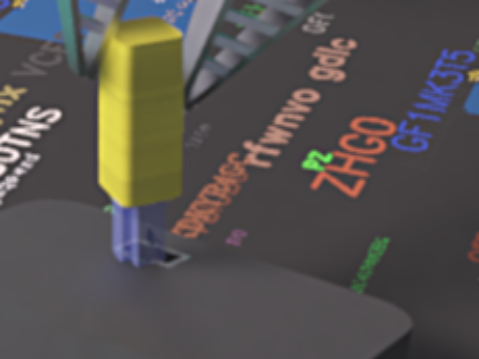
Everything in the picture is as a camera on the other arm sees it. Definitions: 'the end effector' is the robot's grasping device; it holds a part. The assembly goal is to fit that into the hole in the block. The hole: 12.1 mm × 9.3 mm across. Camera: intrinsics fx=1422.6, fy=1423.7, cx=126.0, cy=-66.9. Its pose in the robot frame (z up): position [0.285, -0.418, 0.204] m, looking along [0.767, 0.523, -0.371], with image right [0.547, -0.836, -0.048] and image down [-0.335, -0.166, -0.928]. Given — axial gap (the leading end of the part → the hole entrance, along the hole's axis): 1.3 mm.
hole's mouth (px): (151, 252)
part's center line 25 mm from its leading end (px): (140, 147)
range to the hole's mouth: 32.1 cm
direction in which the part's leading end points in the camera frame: [0.00, 0.96, 0.30]
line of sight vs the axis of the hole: 70°
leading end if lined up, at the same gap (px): (152, 246)

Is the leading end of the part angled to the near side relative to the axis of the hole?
no

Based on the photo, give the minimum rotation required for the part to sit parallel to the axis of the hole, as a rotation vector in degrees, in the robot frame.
[0, 12, 0]

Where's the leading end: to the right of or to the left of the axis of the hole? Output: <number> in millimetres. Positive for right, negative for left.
-2

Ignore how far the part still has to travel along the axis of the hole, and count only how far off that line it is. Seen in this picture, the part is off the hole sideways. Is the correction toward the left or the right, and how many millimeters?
Toward the right, 2 mm

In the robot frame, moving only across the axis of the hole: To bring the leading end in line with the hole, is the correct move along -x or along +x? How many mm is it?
5 mm +x

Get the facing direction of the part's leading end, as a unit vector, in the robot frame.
[-0.09, 0.00, -1.00]

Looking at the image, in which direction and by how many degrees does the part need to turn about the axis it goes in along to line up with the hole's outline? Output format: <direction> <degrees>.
counterclockwise 32

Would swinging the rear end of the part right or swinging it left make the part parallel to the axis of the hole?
right

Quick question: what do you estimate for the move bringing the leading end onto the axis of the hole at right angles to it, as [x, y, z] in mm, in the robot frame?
[4.9, 0.0, -1.5]

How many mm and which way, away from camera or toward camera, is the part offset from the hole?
4 mm toward the camera.

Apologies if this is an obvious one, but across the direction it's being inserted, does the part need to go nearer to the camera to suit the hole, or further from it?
further
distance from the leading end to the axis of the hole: 5 mm
